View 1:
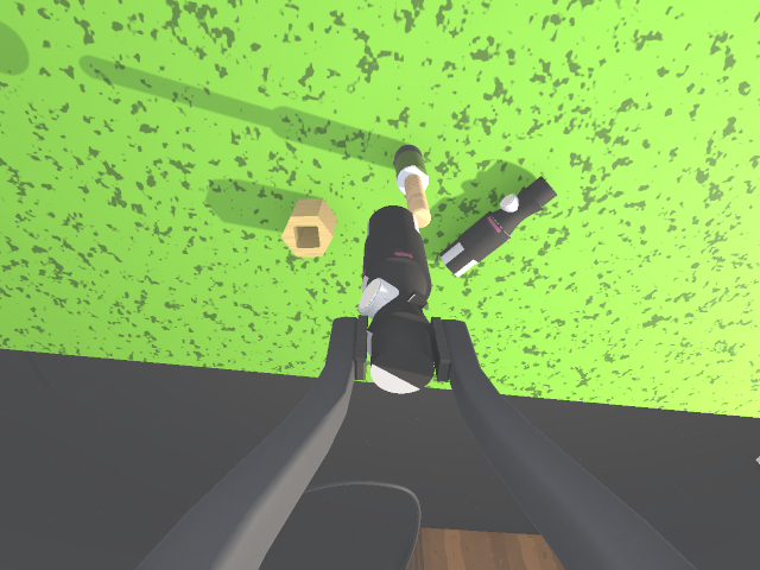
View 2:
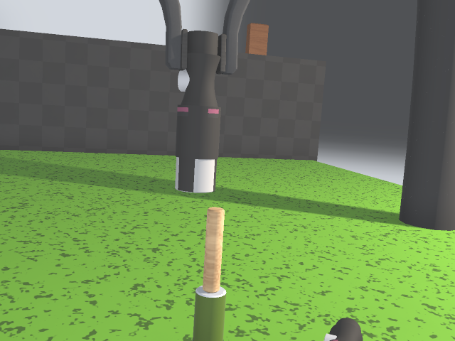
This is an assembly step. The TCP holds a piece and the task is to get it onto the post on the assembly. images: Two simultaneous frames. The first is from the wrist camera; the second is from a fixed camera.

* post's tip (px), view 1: (420, 219)
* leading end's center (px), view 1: (392, 229)
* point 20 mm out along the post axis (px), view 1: (425, 244)
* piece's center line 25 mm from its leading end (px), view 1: (395, 264)
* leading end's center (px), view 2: (195, 189)
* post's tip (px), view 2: (216, 208)
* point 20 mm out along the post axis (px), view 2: (218, 166)
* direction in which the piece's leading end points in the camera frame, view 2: [-0.06, 0.99, 0.12]
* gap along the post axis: 9.3 mm
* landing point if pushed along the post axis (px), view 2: (194, 209)
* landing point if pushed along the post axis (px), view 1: (391, 218)

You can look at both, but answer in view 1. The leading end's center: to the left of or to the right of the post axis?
left

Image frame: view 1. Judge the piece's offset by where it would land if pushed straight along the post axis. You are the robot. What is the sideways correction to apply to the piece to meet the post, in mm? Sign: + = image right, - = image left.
+10.5 mm

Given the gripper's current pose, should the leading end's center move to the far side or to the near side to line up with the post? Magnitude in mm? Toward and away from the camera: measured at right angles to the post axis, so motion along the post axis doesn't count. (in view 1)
far side, 2.1 mm

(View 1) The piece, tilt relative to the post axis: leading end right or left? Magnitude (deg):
0 degrees

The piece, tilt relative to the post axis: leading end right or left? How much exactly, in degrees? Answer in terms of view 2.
0 degrees

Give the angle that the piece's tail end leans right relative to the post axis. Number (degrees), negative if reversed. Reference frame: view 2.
0
